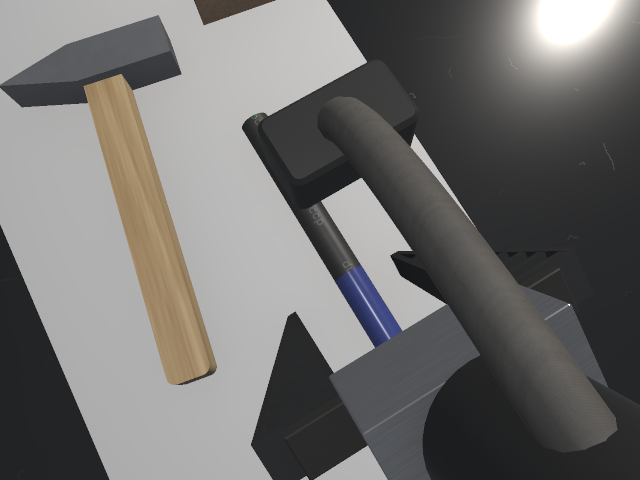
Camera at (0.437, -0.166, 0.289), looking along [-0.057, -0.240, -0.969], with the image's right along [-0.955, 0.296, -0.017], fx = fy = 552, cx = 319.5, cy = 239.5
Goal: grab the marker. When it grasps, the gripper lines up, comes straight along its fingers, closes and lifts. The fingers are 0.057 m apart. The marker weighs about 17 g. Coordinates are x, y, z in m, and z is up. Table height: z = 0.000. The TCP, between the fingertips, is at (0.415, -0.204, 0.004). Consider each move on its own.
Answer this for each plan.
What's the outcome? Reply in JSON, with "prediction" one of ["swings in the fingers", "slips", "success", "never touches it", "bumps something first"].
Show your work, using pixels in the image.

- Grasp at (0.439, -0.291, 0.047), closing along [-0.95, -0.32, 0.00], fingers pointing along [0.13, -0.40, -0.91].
Open fingertips: (197, 156) and (296, 92)
Their height above the table: 0.047 m
Way in: clear.
Between the pads: nothing. They close 0.031 m short of it.
Answer: {"prediction": "never touches it"}

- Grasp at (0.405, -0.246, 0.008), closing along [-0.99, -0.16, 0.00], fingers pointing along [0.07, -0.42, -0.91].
Open fingertips: (294, 234) and (390, 189)
Their height above the table: 0.008 m
Way in: clear.
The fingers overlap it by 0.011 m from their tips.
Width at the pads: 0.016 m
Once gripped, the pads press on it head-on.
Weight: about 17 g
Center of mass: (319, 226)
The pads can hold that.
Answer: {"prediction": "success"}

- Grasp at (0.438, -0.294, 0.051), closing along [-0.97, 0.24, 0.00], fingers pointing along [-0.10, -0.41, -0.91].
Open fingertips: (185, 116) and (306, 108)
Their height above the table: 0.051 m
Way in: clear.
Between the pads: nothing. They close 0.036 m short of it.
Answer: {"prediction": "never touches it"}
